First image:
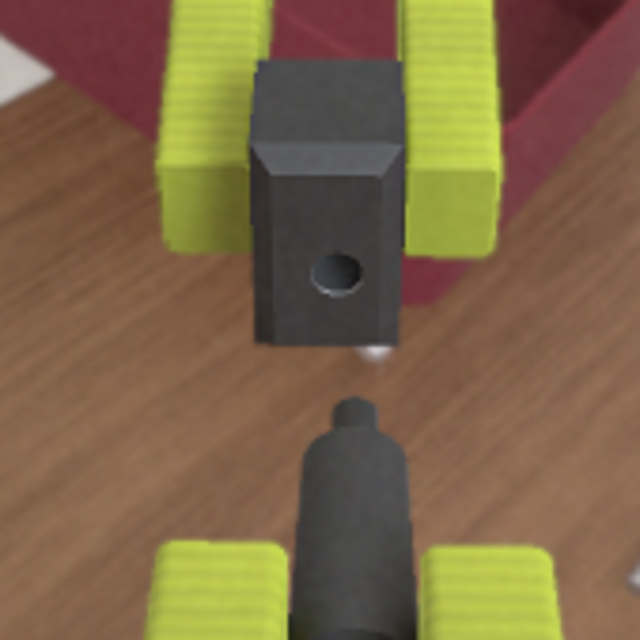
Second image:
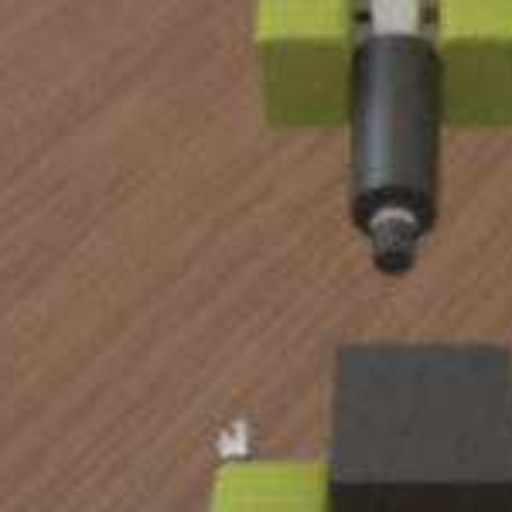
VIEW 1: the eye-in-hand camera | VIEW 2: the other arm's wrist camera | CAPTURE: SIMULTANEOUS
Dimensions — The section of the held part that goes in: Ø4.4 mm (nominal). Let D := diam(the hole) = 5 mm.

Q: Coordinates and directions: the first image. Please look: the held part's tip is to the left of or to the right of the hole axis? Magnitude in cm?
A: 0.2 cm right
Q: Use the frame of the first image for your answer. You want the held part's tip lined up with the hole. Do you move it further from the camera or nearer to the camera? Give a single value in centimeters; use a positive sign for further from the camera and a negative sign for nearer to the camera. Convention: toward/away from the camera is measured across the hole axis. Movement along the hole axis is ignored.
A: +0.1
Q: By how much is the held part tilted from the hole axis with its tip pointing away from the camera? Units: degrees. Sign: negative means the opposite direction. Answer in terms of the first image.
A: +4
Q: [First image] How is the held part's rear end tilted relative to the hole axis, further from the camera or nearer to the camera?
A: nearer
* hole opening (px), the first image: [337, 274]
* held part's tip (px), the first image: [355, 414]
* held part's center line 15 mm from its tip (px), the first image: [354, 540]
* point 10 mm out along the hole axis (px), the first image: [335, 346]
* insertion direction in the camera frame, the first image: [0.02, -0.56, 0.83]
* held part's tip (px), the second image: [393, 263]
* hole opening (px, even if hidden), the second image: [411, 433]
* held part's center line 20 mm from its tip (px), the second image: [395, 121]
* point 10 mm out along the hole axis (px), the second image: [411, 349]
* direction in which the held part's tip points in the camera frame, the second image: [0.00, 0.66, -0.75]
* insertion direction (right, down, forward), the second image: [0.00, 0.61, -0.79]
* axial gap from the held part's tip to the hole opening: 2.0 cm
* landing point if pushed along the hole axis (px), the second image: [390, 424]
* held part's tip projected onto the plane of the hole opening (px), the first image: [356, 264]
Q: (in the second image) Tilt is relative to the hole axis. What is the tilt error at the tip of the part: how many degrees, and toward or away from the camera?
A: 4° away from the camera
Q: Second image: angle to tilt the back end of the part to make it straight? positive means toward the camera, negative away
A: -4°
